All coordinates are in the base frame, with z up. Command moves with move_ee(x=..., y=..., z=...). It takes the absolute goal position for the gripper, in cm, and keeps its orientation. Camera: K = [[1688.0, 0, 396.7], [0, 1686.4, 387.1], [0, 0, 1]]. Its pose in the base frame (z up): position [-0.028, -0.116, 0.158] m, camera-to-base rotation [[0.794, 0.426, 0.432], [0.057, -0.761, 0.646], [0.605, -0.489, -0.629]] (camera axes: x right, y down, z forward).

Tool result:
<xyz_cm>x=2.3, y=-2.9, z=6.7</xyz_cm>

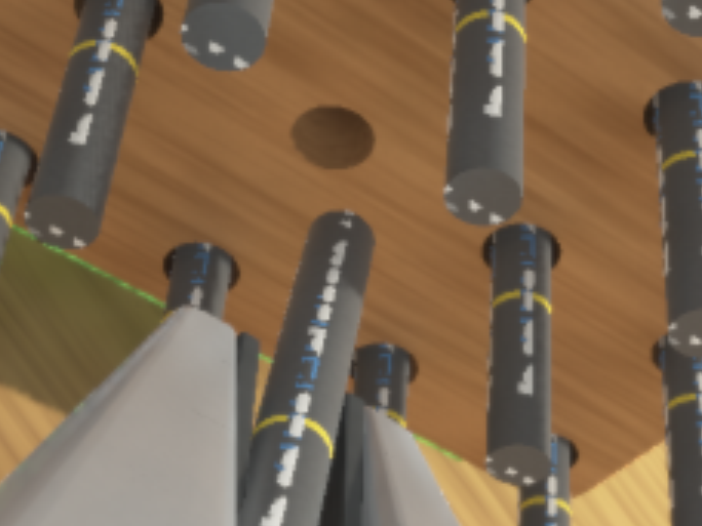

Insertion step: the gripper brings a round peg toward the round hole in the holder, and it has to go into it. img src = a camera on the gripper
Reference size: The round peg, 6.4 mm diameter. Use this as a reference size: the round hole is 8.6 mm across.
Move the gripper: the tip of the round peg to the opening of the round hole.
move_ee(x=2.3, y=-1.1, z=6.3)
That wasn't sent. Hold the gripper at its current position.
move_ee(x=2.3, y=-2.9, z=6.7)
